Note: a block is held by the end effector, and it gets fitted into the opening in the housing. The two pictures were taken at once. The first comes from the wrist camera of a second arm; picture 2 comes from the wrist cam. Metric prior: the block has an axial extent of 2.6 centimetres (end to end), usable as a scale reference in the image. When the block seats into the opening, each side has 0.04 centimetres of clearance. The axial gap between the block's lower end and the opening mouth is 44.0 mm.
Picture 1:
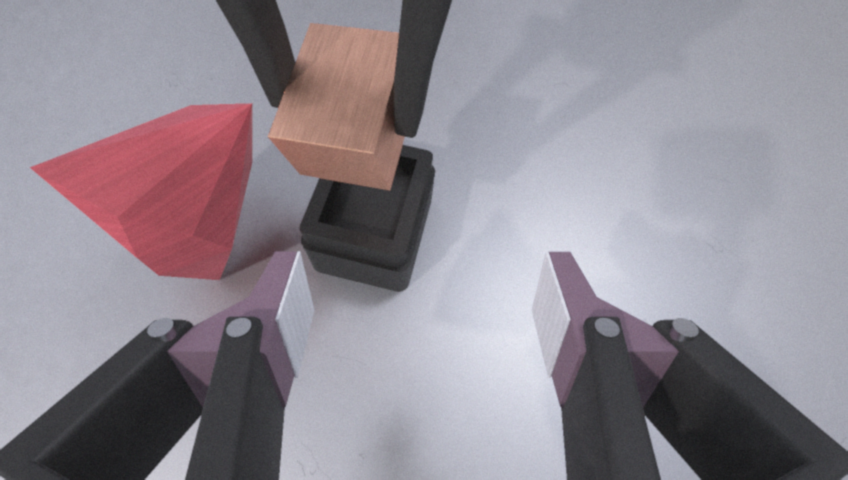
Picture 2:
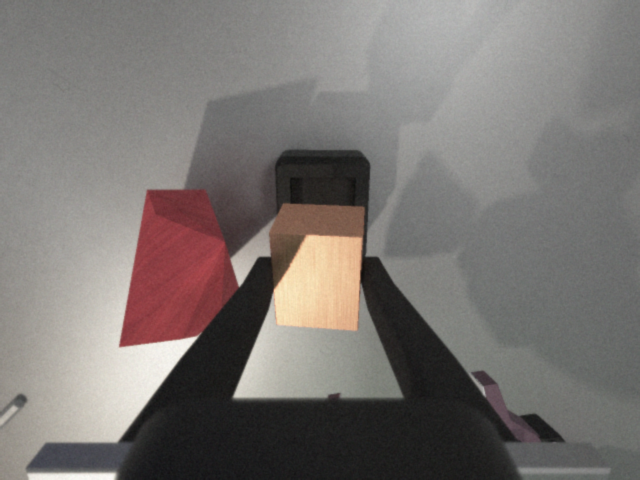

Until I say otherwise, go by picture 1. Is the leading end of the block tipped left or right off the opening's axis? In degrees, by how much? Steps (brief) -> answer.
Leading end at (360, 129)
20 mm back along its center line: (345, 95)
If it were straight, that would be at (355, 89)
The difference has a component of 11.1 px left
At about 3.18 px/mm, that's 11.1 / 3.18 = 3.5 mm
Its back end leans asin(3.5 / 20) = 10° that way, so its leading end points right
Answer: 10° right

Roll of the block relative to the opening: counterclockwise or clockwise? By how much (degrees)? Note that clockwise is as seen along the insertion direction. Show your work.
Across its leading end, its midline runs from (318, 123) to (405, 136)
Matched to the opening, that would run from (318, 123) to (405, 136)
So it's rolled about 0°
Answer: 0°

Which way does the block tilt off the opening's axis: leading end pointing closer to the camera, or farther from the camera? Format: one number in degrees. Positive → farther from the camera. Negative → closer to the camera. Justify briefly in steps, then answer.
If it were straight, the block would be seen about 39° from end-on
It's seen about 34° from end-on
Its back end leans 39 - 34 = 5° closer to the camera, so its leading end points farther from the camera
Answer: 5

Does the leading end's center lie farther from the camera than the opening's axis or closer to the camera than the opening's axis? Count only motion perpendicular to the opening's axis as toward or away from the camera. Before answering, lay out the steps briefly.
Picture 1: leading end at (360, 129), opening at (369, 189)
Picture 2: leading end at (323, 250), opening at (322, 217)
Let g be the gap along the axis, d the offset away from picture 1's camera, and s the offset to the right in picture 1
s ≈ -0.6 mm
In picture 1 it looks 21.5 mm out along the axis: 0.52 g + 0.86 d = 21.5
In picture 2 it looks 13.9 mm out along the axis: 0.28 g - 0.9 d - 0.33 s = 13.9
Solving: g = 43.9 mm, d = -1.6 mm
Answer: Closer

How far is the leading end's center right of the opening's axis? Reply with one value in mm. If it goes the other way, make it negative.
-0.6
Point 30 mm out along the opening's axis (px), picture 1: (364, 149)
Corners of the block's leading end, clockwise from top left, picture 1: (334, 75), (418, 86), (390, 190), (300, 175)
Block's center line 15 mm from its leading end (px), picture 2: (319, 268)
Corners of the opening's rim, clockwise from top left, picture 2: (289, 177), (355, 177), (353, 255), (291, 255)
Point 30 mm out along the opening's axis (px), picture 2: (323, 236)
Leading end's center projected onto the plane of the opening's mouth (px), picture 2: (322, 220)
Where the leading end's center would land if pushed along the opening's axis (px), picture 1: (368, 192)

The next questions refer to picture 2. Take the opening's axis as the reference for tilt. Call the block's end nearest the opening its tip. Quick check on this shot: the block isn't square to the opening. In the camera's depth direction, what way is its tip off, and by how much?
Toward the camera, 9°
